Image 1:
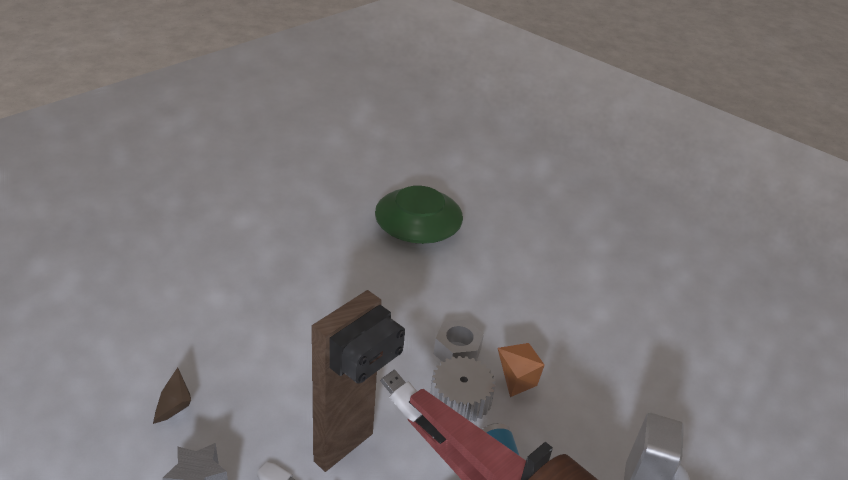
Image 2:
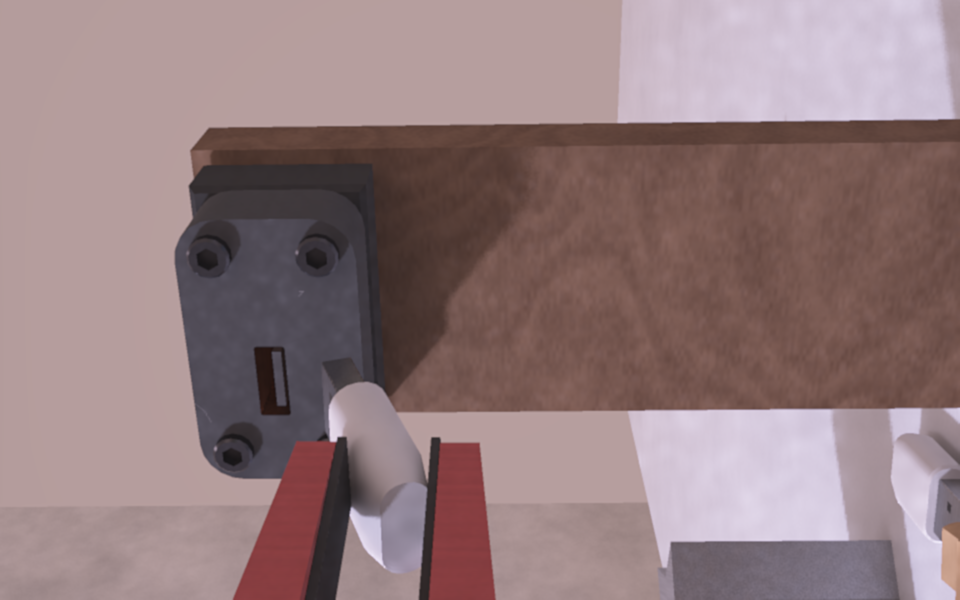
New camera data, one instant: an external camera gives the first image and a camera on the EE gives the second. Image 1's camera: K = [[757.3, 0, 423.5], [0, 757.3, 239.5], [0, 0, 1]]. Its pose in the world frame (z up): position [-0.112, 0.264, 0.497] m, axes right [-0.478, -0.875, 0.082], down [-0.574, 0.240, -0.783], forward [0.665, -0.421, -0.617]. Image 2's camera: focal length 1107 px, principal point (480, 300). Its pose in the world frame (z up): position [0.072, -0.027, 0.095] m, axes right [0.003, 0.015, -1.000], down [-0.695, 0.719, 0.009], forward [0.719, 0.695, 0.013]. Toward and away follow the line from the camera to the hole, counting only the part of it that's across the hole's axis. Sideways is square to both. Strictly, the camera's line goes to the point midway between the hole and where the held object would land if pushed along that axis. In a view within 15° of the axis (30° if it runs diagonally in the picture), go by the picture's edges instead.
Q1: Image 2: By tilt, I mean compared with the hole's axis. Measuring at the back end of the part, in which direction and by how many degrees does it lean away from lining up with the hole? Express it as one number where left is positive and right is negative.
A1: -20°

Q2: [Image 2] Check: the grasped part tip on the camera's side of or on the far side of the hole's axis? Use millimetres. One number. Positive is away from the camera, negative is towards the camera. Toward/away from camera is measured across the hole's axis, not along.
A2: -6.2

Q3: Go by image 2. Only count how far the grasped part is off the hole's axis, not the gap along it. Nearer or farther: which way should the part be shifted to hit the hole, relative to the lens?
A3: Farther

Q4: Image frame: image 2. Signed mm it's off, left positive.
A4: -10.0 mm
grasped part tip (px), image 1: (387, 374)
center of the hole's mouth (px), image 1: (376, 357)
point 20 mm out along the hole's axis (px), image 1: (398, 374)
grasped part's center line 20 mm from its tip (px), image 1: (406, 398)
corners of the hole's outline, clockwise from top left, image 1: (369, 360), (382, 350), (382, 355), (369, 365)
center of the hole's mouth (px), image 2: (272, 381)
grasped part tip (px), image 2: (337, 394)
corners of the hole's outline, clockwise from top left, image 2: (253, 346), (284, 346), (291, 415), (260, 415)
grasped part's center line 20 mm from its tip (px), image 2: (374, 466)
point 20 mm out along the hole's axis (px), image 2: (247, 451)
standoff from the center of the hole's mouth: 8.6 mm
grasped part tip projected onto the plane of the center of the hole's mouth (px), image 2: (344, 366)
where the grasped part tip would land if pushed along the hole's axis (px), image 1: (378, 367)

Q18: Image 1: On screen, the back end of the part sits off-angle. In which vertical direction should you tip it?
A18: Up

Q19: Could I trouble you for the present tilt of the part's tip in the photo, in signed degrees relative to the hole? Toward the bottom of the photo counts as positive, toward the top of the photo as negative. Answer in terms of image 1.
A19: -13°
